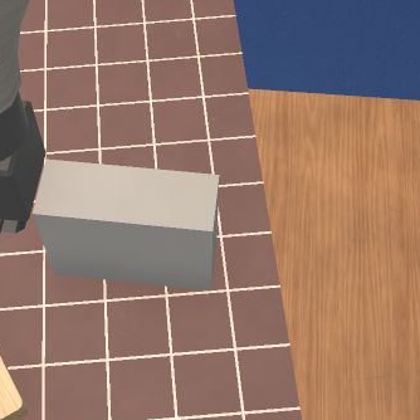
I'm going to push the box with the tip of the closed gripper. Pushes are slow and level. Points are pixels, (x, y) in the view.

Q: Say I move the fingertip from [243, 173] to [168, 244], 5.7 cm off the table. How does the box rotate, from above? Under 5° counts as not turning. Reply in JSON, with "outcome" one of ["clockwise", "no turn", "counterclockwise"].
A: {"outcome": "clockwise"}
